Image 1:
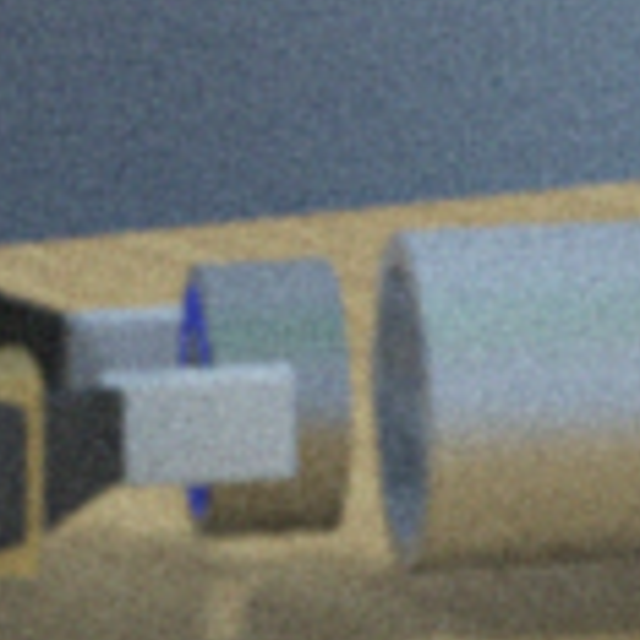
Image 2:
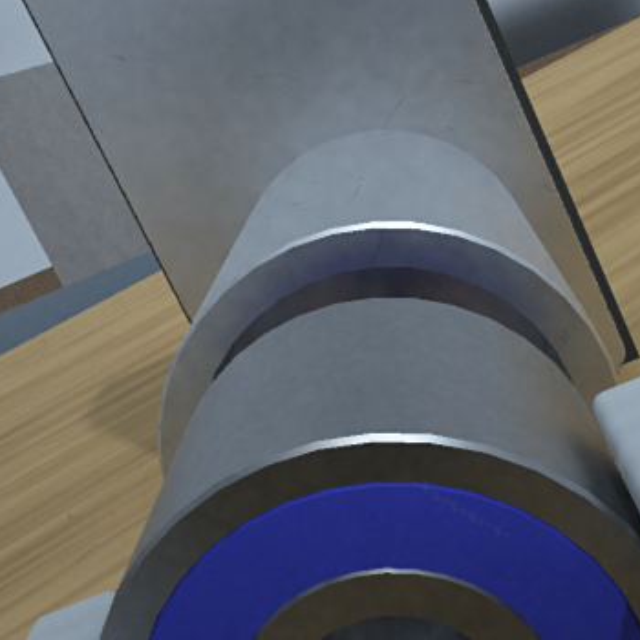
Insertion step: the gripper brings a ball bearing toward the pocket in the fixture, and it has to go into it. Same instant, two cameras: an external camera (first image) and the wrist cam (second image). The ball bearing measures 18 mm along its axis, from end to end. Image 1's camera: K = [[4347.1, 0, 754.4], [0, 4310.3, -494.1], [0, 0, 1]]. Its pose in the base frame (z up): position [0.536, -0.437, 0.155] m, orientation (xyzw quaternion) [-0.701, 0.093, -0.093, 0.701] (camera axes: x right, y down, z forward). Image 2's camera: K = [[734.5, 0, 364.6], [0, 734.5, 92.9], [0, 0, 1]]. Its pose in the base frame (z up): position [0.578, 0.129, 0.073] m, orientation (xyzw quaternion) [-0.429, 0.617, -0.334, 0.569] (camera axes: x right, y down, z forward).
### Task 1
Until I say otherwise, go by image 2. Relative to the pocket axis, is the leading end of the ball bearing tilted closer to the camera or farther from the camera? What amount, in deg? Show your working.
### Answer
Leading end at (391, 503)
10 mm back along its center line: (394, 602)
If it were straight, that would be at (394, 602)
The difference has a component of 0.2 px farther from the camera
At about 12.45 px/mm, that's 0.2 / 12.45 = 0.0 mm
Its rear end leans asin(0.0 / 10) = 0° that way
Answer: 0°
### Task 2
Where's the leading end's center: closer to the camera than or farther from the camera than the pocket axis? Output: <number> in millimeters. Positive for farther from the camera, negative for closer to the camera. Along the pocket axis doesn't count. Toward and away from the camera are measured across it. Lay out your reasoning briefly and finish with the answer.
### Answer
Image 2: leading end at (391, 503), pocket at (391, 450)
Image 1: leading end at (329, 394), pocket at (399, 401)
Let g be the gap along the axis, d the offset away from image 2's camera, and s the offset to the right in image 2
s ≈ -0.1 mm
In image 2 it looks 4.1 mm out along the axis: 0.57 g + 0.82 d = 4.1
In image 1 it looks 9.4 mm out along the axis: 0.98 g + 0.1 d - 0.15 s = 9.4
Solving: g = 9.8 mm, d = -1.8 mm
Answer: -1.8
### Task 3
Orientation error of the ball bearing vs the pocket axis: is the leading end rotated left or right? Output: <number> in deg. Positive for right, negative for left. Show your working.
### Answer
Leading end at (391, 503)
10 mm back along its center line: (394, 602)
If it were straight, that would be at (394, 602)
The difference has a component of 0.5 px left
At about 14.07 px/mm, that's 0.5 / 14.07 = 0.0 mm
Its rear end leans asin(0.0 / 10) = 0° that way
Answer: 0
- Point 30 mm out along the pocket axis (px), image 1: (178, 413)
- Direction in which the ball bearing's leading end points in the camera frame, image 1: [0.97, 0.00, 0.26]
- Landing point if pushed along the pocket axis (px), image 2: (389, 434)
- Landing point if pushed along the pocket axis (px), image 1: (399, 390)
